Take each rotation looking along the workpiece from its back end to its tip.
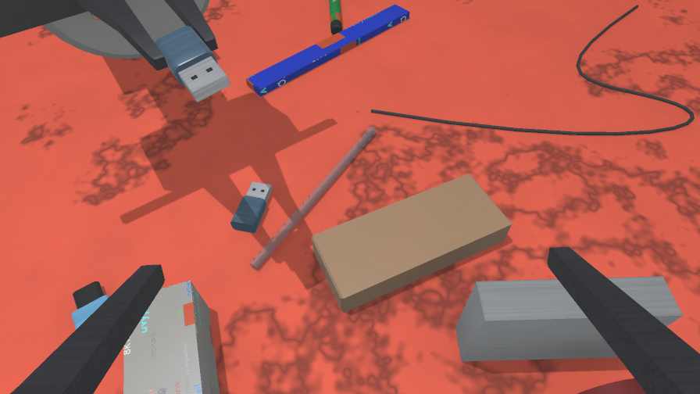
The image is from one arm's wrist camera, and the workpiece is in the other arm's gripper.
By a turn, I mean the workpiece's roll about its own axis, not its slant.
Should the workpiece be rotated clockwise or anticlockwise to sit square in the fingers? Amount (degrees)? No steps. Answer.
7° anticlockwise
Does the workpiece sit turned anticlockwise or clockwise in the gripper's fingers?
Clockwise
